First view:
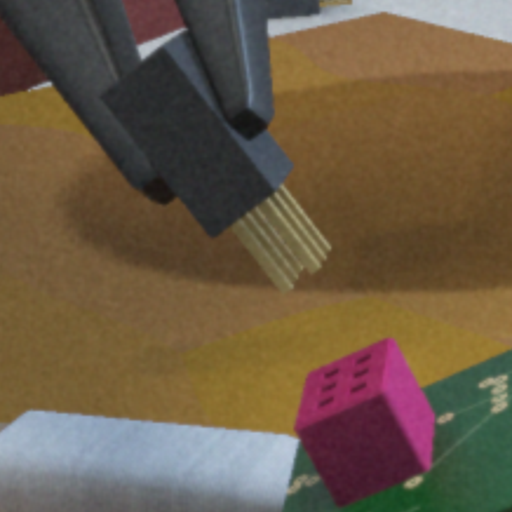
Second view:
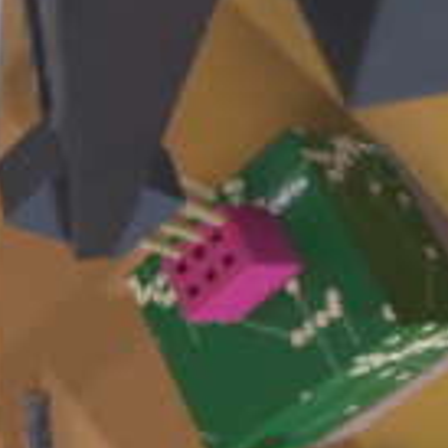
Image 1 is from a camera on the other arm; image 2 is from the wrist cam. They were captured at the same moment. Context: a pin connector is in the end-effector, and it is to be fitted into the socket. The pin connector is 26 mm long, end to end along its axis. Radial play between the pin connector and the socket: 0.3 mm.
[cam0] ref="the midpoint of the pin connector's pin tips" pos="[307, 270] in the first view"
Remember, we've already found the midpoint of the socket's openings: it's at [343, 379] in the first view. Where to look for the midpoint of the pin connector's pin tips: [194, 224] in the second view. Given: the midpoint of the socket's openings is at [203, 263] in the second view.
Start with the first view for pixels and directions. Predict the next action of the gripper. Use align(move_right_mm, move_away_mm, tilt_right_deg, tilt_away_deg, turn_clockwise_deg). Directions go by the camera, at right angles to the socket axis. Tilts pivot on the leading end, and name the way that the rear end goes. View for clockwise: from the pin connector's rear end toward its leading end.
align(-2.0, -7.6, 9, -9, 0)

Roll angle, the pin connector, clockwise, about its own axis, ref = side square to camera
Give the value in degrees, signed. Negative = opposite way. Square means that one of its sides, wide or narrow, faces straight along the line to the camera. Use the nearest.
+16
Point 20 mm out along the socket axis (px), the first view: [246, 201]
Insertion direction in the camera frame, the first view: [0.45, 0.83, 0.34]
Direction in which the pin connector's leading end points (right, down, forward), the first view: [0.61, 0.77, 0.19]
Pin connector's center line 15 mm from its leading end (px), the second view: [104, 190]
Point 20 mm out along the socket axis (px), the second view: [90, 260]
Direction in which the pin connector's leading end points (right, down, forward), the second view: [0.71, 0.25, 0.65]
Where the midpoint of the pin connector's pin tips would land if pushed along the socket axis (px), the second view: [244, 227]
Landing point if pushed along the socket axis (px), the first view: [349, 348]

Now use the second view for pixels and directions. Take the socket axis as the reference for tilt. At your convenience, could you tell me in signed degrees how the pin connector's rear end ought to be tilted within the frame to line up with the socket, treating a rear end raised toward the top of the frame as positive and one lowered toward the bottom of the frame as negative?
-12°

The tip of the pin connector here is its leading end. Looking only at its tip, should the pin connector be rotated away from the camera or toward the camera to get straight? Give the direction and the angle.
Away from the camera, 2°

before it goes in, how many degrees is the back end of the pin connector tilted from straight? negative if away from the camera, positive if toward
-2°
